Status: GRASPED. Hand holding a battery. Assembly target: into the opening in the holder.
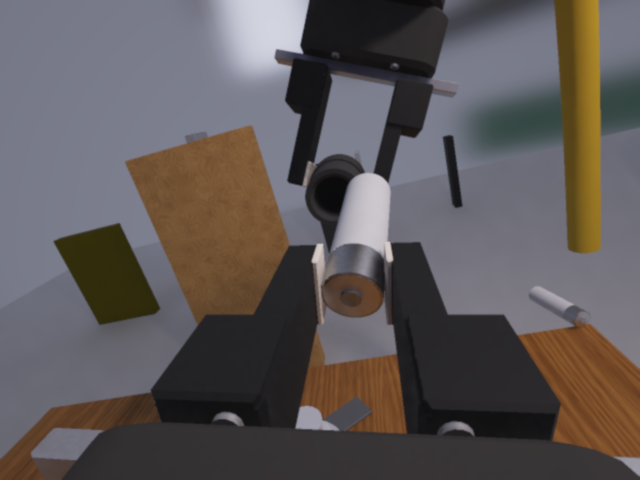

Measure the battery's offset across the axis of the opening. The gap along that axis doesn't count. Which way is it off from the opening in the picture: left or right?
Right

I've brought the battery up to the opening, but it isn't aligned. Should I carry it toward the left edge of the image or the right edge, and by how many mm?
The left edge, 18.0 mm

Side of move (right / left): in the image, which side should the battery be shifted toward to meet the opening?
Left

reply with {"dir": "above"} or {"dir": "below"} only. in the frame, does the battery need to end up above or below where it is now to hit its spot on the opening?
{"dir": "below"}

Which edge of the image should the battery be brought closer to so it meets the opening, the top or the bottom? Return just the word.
bottom

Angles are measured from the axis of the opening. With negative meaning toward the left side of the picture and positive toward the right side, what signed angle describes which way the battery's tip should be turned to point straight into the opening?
-4°

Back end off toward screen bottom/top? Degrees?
Toward screen bottom, 15°

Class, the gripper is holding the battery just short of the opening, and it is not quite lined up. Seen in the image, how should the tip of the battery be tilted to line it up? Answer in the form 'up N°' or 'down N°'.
down 15°
